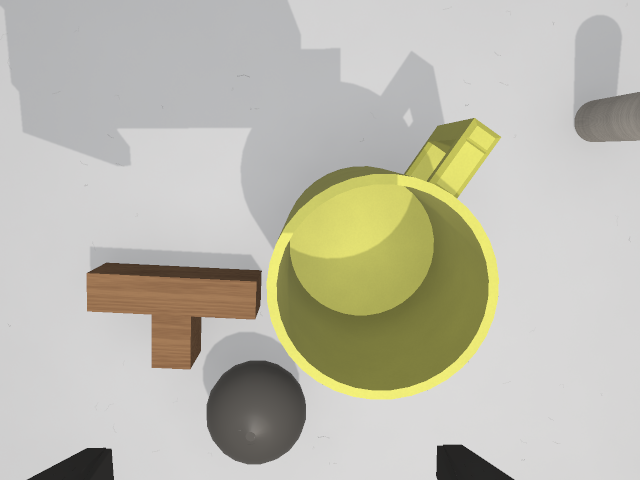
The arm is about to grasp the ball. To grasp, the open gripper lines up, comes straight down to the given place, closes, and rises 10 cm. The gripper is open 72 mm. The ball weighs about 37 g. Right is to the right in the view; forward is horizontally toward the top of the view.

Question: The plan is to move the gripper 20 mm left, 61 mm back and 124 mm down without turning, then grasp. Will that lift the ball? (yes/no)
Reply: no

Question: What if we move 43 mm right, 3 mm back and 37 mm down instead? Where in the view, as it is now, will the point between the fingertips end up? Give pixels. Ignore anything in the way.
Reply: (432, 398)

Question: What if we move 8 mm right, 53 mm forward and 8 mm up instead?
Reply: (308, 234)

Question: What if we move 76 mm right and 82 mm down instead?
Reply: (495, 337)

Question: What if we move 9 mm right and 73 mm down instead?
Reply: (316, 345)

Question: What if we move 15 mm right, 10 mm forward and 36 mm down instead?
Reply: (336, 358)

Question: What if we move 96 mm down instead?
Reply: (293, 325)
